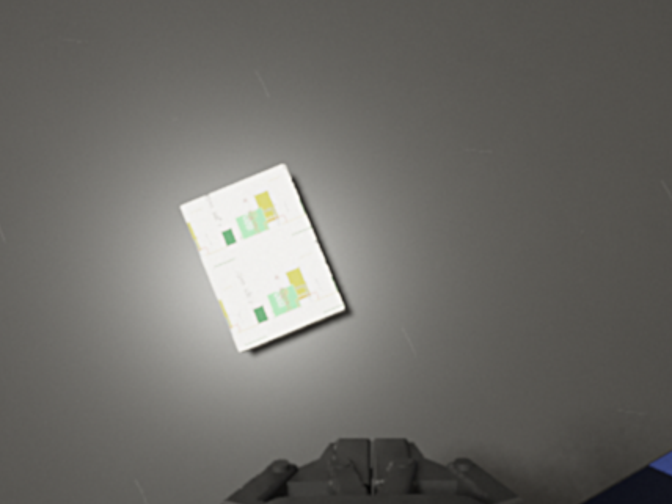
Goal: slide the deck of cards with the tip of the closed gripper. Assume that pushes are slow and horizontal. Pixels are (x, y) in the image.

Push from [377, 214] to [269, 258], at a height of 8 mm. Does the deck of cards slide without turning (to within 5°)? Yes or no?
Yes

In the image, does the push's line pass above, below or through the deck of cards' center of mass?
Through it

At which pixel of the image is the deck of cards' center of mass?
[265, 259]

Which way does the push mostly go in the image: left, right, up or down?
left
